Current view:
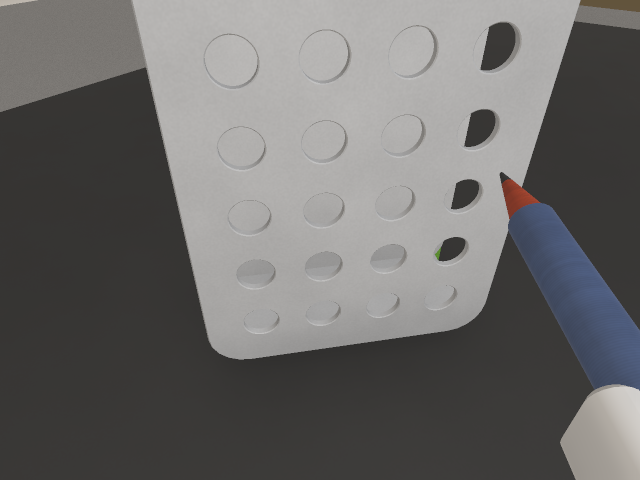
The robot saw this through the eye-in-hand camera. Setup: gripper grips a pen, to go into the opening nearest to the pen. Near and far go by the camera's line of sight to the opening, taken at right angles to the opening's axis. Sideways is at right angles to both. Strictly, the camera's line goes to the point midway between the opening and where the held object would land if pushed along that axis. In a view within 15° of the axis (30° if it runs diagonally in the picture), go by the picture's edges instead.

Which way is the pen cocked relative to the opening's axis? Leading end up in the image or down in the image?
up

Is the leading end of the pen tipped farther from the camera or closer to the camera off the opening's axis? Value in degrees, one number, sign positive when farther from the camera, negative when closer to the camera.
8

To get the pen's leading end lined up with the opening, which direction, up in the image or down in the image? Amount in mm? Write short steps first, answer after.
Leading end at [501, 173], opening at [478, 130]
Gap along the axis ≈ 16.3 mm
Pushed straight in, it lands at [473, 145]
Its miss has a component of 14.0 px down in the image
Scale that way ≈ 3.81 px/mm
Offset = 14.0 / 3.81 = 3.7 mm
Answer: 3.7 mm up

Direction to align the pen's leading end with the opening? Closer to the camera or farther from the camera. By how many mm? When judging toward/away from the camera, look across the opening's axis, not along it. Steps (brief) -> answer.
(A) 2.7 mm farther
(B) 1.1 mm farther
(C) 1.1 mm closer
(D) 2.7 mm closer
Leading end at [501, 173], opening at [478, 130]
Gap along the axis ≈ 16.3 mm
Pushed straight in, it lands at [473, 145]
Its miss has a component of 7.5 px farther from the camera
Scale that way ≈ 2.8 px/mm
Offset = 7.5 / 2.8 = 2.7 mm
Answer: D

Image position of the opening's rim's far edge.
[490, 142]

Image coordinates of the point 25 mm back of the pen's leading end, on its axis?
[537, 232]

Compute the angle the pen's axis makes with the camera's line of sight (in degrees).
36

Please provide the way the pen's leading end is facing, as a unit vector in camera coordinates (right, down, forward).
[0.00, -0.62, 0.79]

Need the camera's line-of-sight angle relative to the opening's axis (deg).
38

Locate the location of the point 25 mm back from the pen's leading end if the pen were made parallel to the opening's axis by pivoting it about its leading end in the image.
[557, 230]

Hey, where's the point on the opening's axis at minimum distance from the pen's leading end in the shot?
[507, 157]
